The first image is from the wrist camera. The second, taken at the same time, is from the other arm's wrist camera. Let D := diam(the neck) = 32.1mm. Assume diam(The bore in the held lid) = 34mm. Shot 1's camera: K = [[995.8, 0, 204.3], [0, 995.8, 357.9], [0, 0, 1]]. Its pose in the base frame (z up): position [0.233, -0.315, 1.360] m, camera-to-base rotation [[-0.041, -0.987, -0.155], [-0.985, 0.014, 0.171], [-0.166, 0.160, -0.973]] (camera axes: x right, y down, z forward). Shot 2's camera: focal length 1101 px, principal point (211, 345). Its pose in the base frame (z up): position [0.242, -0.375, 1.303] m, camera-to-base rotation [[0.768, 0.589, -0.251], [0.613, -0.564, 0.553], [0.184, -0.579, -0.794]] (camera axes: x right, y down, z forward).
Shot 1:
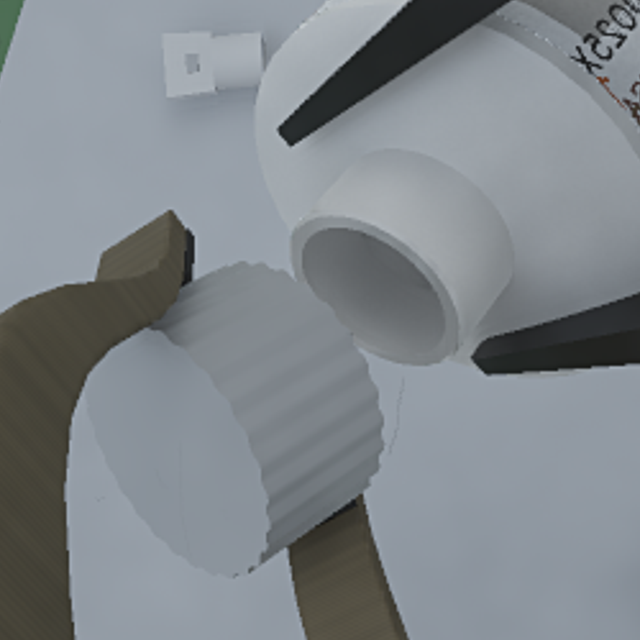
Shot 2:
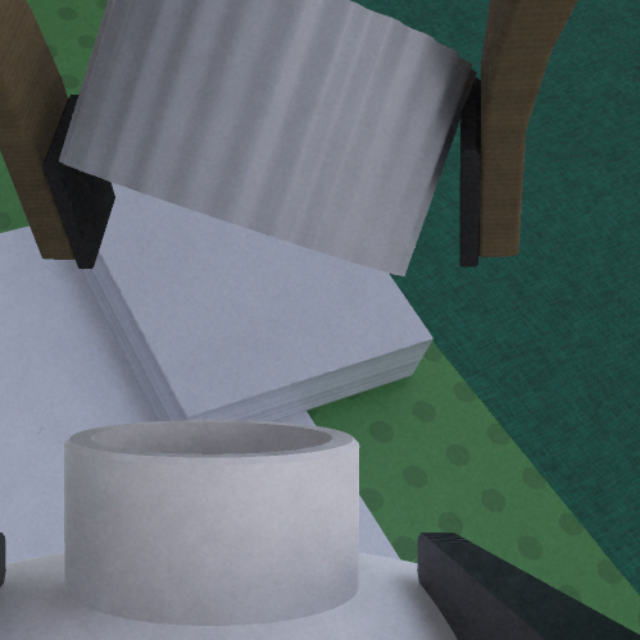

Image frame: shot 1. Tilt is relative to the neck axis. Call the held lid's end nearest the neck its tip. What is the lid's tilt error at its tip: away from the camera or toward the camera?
The tip is off by 11° away from the camera.
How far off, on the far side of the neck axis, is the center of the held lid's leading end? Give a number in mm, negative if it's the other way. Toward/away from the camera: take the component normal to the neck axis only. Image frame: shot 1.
-2.5
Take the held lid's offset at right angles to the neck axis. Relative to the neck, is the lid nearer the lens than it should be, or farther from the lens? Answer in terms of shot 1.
Nearer
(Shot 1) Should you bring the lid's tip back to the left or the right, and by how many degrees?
The left, 16°
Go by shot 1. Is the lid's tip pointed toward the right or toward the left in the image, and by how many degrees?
Toward the right, 16°
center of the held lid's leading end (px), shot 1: (281, 385)
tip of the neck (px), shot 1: (370, 293)
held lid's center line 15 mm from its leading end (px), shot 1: (205, 430)
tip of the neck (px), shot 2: (211, 436)
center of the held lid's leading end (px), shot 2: (232, 218)
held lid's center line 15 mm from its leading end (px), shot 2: (277, 82)
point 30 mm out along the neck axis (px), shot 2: (211, 161)
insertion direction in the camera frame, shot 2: [0.00, 1.00, 0.05]
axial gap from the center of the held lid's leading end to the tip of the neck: 23.7 mm
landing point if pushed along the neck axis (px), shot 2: (232, 438)
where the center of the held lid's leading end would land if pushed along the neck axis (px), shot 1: (368, 280)
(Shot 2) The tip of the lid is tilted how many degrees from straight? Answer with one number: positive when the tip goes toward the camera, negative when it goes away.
-5°
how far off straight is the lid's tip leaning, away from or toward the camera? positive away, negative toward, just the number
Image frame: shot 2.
+5°
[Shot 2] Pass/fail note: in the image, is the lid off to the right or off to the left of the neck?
Off to the right
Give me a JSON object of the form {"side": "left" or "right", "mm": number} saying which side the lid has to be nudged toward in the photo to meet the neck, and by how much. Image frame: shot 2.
{"side": "left", "mm": 2.2}
